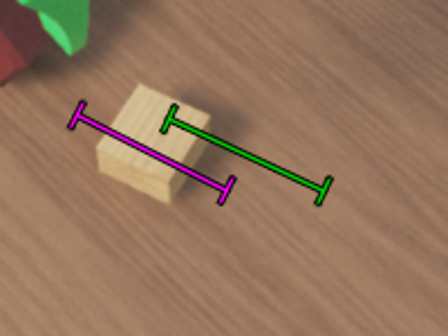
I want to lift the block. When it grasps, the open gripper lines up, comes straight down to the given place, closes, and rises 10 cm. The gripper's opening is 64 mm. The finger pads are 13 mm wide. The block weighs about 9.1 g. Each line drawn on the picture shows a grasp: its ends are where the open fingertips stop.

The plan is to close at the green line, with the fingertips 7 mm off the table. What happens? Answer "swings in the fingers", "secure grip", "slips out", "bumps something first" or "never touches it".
bumps something first
